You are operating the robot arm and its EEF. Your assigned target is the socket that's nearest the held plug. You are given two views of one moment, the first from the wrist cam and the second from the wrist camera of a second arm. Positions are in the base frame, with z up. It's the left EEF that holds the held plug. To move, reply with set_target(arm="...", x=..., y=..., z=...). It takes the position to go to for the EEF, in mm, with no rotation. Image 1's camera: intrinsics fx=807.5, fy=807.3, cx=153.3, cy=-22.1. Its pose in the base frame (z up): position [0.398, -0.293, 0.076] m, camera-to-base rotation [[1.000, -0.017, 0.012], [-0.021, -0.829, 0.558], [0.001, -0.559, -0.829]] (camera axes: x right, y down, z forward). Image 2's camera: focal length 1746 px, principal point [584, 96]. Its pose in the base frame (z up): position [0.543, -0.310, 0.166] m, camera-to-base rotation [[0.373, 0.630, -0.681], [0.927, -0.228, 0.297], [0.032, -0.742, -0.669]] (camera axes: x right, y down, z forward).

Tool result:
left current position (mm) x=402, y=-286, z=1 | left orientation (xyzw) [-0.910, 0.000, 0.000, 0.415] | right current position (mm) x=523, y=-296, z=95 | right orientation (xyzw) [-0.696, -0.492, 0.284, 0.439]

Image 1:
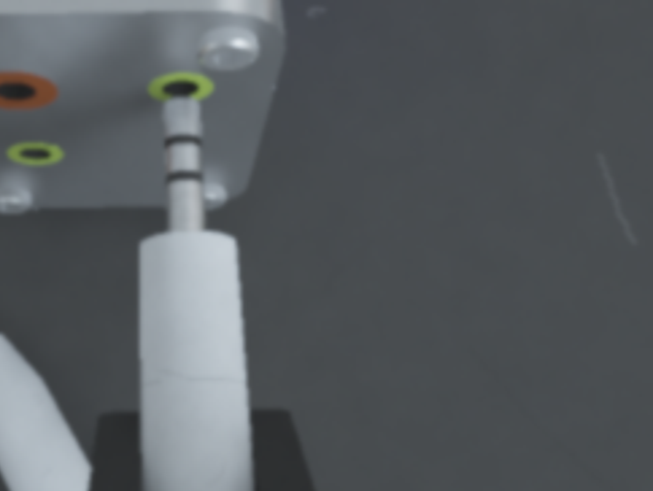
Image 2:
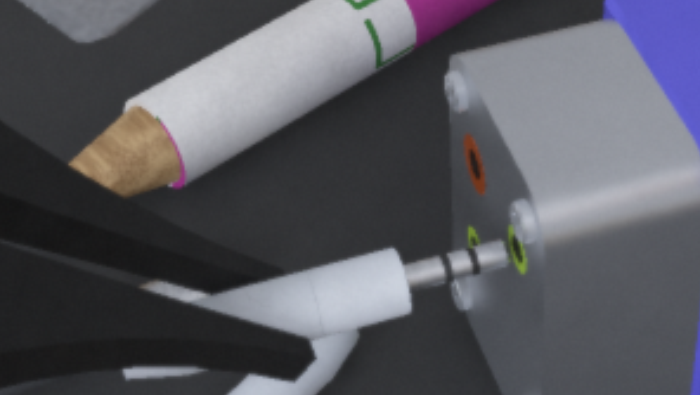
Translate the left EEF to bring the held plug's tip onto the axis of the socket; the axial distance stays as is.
set_target(arm="left", x=402, y=-286, z=1)
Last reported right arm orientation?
[-0.696, -0.492, 0.284, 0.439]
